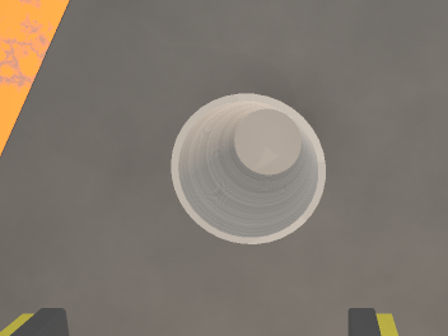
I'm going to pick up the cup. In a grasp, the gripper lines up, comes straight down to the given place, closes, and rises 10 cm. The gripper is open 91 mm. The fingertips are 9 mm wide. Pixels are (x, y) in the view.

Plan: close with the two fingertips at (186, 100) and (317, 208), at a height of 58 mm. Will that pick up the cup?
Yes
